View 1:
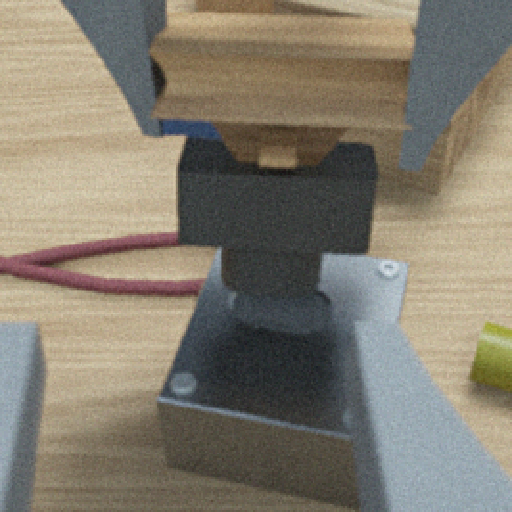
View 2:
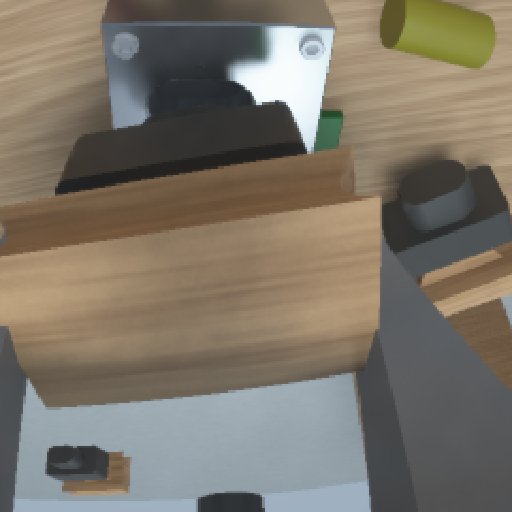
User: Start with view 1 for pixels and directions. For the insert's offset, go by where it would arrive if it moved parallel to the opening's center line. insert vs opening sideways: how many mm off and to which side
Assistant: 3 mm, left
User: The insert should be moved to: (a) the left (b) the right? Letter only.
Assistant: b
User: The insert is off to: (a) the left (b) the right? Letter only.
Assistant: a
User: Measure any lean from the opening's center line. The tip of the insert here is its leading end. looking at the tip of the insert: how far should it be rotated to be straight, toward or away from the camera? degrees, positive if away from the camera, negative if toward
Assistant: +14°
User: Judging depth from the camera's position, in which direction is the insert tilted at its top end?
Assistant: Away from the camera's position
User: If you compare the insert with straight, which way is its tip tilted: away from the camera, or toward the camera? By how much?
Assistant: Toward the camera, 14 degrees
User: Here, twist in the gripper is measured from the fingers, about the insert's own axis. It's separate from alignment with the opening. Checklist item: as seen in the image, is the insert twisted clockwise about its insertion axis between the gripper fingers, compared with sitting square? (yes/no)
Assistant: No
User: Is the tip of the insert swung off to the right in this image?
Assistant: No.
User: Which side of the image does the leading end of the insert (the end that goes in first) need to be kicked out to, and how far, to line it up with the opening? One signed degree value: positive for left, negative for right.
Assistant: -3°
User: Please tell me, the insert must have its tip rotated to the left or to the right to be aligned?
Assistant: To the right.
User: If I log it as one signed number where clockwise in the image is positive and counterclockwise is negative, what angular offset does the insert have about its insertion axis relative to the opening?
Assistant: -11°
